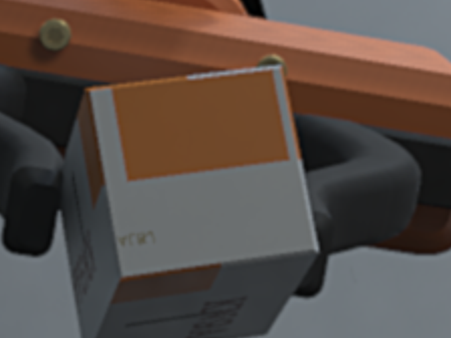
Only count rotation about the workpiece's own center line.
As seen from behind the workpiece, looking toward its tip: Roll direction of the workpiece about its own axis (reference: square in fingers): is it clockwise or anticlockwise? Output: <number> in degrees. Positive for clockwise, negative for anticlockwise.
18

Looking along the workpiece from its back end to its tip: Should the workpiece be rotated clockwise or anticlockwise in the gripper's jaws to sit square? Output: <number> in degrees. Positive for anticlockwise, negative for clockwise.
18

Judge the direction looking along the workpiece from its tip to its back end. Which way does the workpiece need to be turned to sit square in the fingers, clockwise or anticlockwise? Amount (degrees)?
18° clockwise

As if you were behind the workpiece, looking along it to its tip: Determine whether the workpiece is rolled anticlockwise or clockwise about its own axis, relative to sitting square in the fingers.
clockwise
